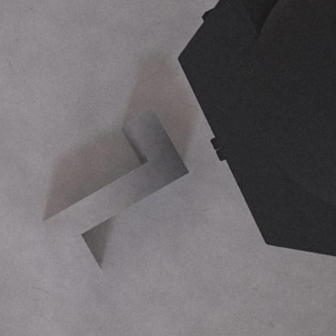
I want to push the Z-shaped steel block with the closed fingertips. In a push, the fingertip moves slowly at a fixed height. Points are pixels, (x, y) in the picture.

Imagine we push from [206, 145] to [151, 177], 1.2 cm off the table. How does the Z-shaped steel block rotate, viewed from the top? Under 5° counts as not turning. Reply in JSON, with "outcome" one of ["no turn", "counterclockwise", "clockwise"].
{"outcome": "no turn"}
